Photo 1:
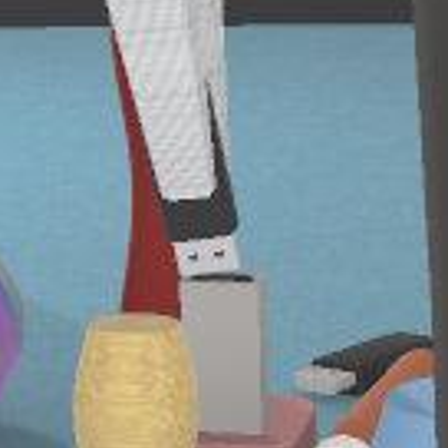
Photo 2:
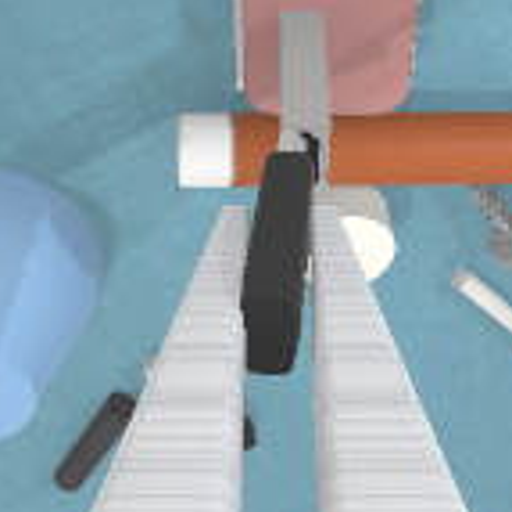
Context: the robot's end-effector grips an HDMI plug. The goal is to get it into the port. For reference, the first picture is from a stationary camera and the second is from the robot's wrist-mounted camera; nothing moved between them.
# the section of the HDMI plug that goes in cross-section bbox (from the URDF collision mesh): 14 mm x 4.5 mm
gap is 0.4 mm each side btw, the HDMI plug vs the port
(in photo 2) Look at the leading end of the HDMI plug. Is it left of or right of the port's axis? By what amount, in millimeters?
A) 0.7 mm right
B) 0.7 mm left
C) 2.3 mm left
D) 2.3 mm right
C
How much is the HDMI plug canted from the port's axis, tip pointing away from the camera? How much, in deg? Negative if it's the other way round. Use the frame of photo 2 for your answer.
10
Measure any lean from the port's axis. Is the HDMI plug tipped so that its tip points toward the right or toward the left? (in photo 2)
Its tip points toward the right.
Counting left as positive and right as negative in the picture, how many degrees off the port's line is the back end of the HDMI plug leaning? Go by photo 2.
5°
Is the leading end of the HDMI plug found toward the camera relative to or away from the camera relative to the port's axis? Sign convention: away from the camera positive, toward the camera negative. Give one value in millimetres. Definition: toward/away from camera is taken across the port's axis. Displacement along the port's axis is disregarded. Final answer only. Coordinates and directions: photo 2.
-2.0
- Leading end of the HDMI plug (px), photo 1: (212, 269)
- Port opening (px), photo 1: (223, 277)
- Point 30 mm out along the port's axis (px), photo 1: (219, 150)
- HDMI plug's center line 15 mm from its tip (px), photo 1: (198, 208)
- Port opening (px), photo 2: (305, 162)
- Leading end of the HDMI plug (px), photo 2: (292, 163)
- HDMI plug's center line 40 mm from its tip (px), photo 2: (273, 297)
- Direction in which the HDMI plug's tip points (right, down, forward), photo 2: [0.09, -0.58, 0.81]
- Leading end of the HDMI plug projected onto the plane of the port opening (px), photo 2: (292, 154)
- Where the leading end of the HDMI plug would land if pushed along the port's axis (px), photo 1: (212, 280)
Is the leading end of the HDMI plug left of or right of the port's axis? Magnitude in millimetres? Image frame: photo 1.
Left, 2.4 mm
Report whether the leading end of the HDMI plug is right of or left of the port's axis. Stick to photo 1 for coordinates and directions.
Left
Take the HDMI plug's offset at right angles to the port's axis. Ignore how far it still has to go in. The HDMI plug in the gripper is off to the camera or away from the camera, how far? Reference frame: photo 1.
To the camera, 1.9 mm.
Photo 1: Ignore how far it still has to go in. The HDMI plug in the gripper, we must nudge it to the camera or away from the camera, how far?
Away from the camera, 1.9 mm.
